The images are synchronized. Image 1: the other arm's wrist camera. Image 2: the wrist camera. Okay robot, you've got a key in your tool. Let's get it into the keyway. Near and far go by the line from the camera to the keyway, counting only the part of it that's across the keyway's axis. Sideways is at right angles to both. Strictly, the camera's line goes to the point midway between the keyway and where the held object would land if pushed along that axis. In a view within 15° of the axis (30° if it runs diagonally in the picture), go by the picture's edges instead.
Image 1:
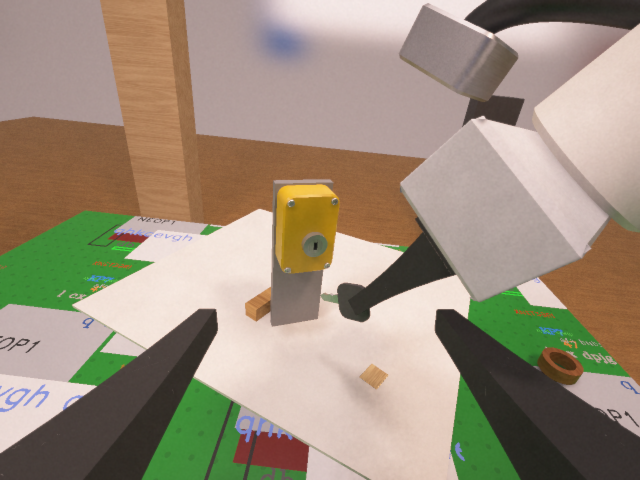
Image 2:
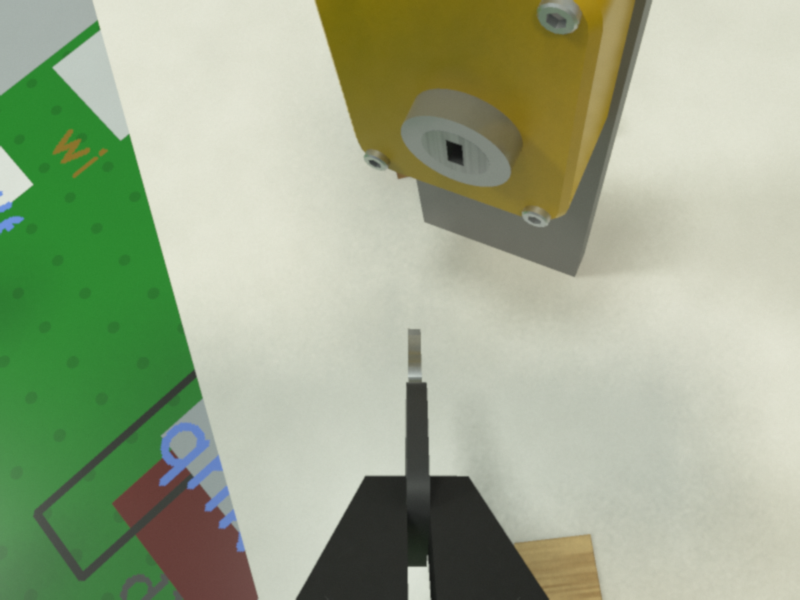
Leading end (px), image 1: (321,295)
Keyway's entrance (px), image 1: (315,246)
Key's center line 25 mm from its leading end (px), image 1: (345,300)
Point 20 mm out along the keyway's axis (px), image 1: (323,259)
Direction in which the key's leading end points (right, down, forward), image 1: [-0.69, -0.02, 0.72]
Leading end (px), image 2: (414,332)
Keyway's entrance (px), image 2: (455,153)
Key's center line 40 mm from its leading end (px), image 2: (416,516)
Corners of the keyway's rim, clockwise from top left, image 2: (445,139), (462,145), (463,166), (447,160)
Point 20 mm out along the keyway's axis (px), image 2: (407,253)
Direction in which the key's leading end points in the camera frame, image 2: [0.00, -0.74, 0.67]
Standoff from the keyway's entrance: 24.2 mm
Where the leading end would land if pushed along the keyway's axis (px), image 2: (461,228)
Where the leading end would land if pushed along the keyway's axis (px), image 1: (312,277)
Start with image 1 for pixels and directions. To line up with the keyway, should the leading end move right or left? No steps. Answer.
Right
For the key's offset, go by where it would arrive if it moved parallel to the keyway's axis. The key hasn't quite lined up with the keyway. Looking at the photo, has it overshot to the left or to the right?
It has overshot to the left.
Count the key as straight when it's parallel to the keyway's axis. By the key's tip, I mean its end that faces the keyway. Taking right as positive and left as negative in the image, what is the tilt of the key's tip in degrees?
-34°
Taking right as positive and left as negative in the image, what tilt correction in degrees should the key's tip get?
34°
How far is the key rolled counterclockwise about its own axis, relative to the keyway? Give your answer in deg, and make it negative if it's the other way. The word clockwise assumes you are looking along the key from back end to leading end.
-1
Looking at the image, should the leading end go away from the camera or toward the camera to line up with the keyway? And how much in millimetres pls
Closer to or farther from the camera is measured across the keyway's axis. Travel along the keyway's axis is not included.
Toward, 27.1 mm
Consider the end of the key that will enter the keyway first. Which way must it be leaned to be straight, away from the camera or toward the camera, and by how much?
Toward the camera, 9°
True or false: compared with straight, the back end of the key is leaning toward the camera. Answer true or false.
true
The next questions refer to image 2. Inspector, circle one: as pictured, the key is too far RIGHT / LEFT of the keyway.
Right
